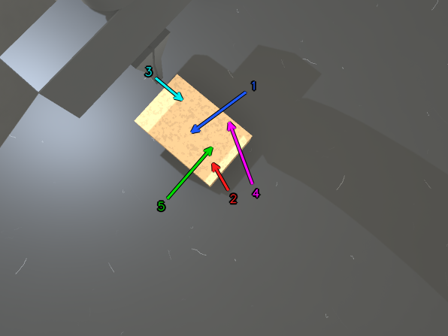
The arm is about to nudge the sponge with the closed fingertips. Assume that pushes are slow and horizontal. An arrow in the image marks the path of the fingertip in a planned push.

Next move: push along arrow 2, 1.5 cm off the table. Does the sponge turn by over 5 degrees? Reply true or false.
false
